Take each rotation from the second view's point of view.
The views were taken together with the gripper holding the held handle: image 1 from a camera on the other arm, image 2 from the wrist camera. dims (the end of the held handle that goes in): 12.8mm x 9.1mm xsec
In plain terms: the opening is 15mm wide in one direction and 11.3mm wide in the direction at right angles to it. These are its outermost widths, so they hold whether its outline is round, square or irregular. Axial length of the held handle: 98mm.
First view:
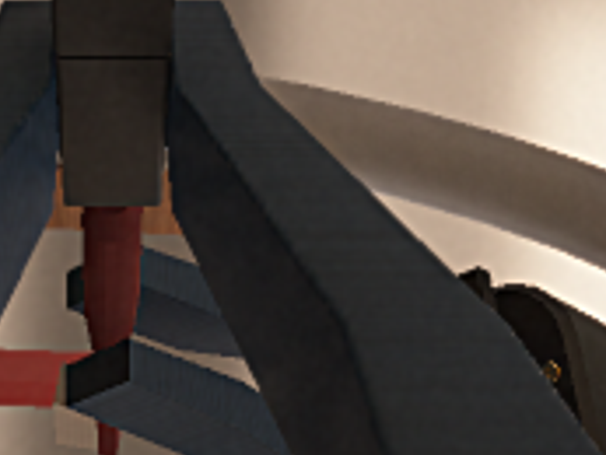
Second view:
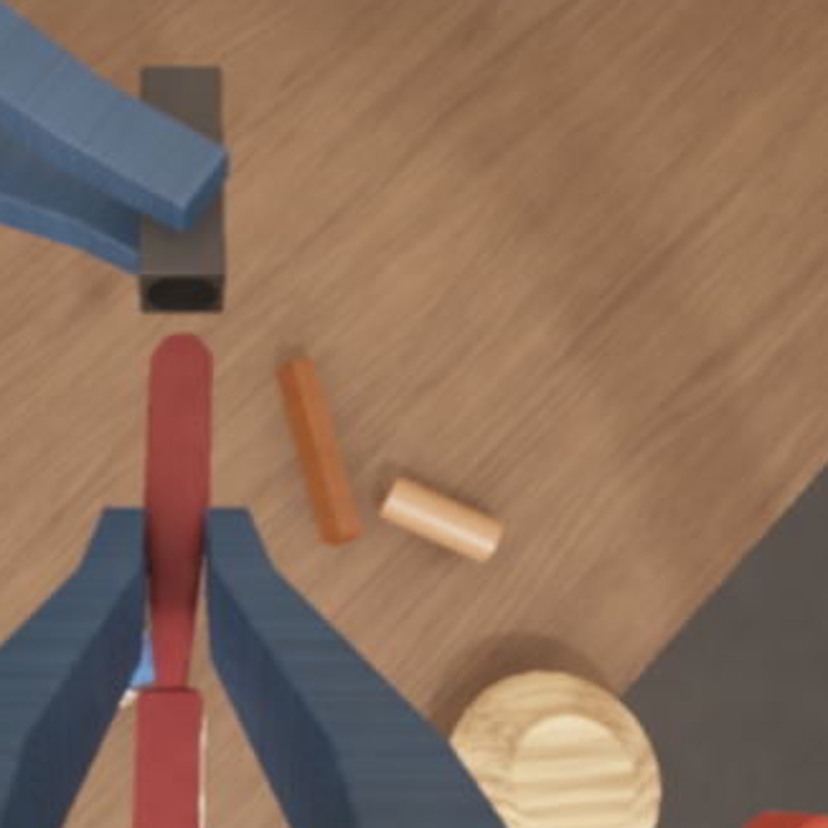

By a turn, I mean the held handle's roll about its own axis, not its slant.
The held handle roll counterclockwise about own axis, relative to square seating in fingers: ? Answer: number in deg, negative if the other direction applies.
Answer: +9.4

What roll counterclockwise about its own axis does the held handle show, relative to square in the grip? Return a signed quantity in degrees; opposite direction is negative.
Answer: +9.4

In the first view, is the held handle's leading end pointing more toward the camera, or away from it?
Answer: toward
